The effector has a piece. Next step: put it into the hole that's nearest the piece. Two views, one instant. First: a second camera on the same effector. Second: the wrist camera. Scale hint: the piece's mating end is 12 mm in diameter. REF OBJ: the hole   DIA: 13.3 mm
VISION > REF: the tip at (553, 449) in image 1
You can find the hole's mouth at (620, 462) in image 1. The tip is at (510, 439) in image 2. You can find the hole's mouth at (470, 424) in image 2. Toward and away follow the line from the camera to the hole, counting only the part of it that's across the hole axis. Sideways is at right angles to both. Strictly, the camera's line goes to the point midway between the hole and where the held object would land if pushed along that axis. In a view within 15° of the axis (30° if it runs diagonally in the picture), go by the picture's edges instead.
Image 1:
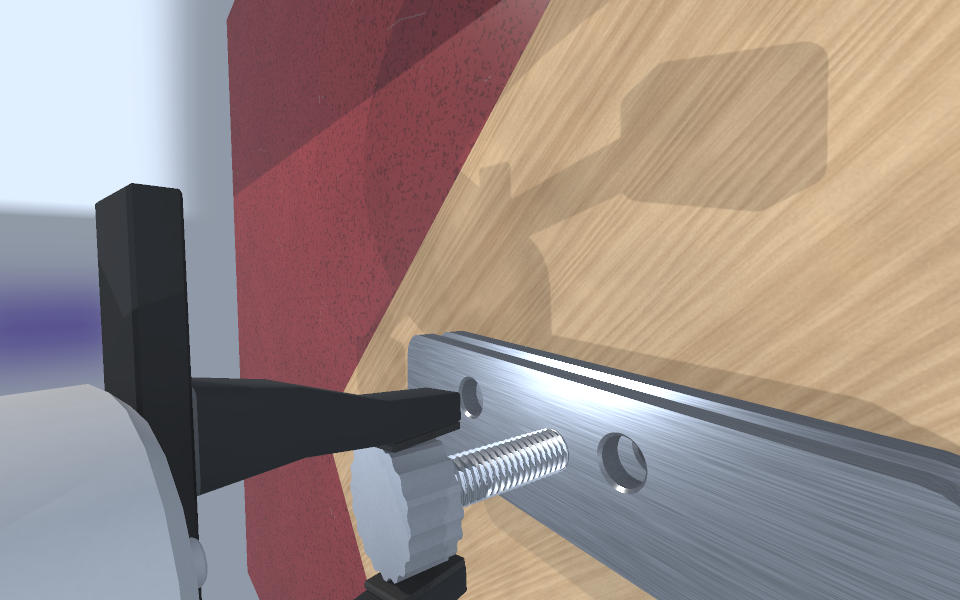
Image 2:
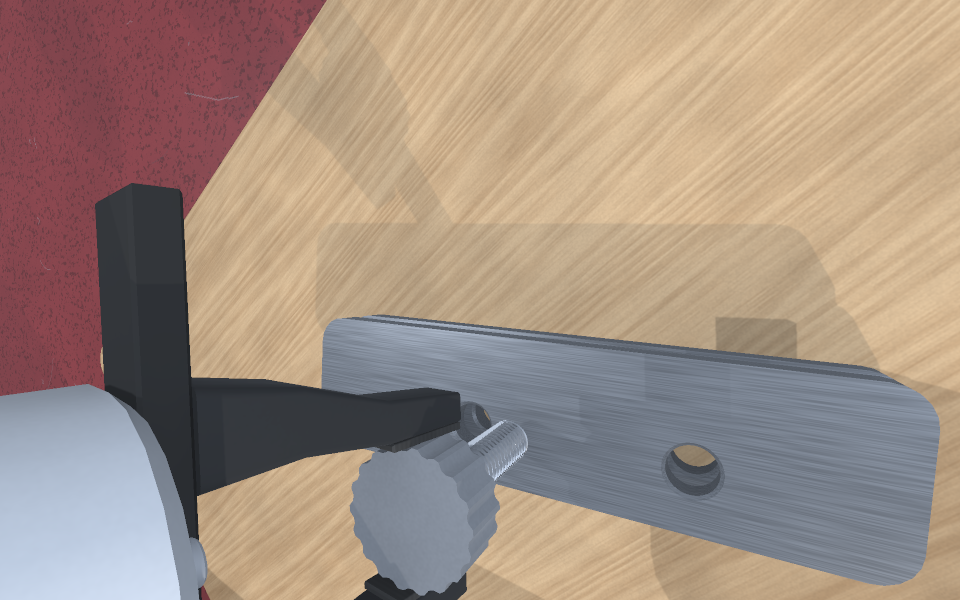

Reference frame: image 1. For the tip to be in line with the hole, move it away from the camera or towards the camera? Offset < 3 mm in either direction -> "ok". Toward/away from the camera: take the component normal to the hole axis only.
Towards
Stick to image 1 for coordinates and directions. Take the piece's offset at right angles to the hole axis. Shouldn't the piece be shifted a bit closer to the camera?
Yes
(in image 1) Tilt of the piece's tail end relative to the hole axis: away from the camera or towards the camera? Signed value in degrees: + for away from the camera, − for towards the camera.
0.0
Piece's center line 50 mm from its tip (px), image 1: (385, 504)
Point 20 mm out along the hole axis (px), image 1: (566, 484)
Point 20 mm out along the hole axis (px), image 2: (438, 444)
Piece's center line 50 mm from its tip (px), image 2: (413, 515)
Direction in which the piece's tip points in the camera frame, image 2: [0.44, -0.04, 0.90]
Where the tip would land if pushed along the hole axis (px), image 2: (518, 432)
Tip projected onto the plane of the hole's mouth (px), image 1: (571, 443)
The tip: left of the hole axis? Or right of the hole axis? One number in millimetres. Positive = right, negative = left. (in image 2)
16.5
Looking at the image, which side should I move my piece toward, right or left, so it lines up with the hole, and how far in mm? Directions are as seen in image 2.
Left, 16.5 mm
